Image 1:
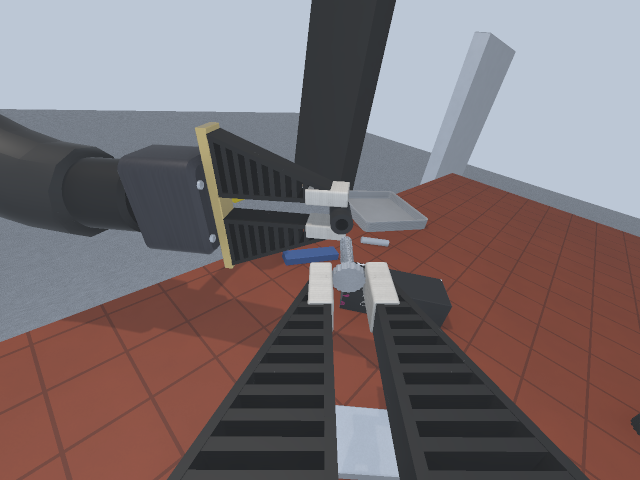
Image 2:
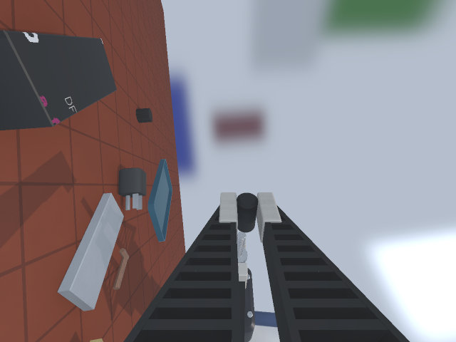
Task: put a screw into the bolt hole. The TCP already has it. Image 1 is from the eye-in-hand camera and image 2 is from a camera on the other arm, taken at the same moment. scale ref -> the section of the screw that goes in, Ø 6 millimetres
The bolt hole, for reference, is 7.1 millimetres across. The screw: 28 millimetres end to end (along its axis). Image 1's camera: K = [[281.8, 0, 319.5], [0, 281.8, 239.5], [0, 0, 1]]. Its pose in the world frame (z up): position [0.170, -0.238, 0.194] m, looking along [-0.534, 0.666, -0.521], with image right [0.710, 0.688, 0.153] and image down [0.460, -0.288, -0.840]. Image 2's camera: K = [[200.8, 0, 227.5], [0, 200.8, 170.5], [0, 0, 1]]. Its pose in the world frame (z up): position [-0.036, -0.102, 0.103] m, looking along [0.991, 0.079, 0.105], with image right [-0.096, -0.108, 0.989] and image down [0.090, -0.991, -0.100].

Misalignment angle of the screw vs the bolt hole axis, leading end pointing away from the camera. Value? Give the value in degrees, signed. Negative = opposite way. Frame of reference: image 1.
-4
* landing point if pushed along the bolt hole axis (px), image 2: x=242, y=222
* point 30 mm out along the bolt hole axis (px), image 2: x=243, y=249
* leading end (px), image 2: x=241, y=234
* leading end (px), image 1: x=345, y=240
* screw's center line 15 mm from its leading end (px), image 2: x=239, y=247
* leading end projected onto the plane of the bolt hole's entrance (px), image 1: x=343, y=227
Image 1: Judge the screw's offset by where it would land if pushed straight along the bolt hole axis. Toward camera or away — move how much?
1.6 mm toward the camera.
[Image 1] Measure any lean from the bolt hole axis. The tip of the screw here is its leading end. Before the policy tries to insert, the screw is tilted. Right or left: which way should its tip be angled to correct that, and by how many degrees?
Left, 2 degrees
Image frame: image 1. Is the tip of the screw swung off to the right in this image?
Yes.
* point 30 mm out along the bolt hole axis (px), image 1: x=345, y=257
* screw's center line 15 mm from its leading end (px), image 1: x=347, y=260
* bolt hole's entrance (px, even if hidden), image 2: x=245, y=224
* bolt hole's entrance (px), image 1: x=341, y=224
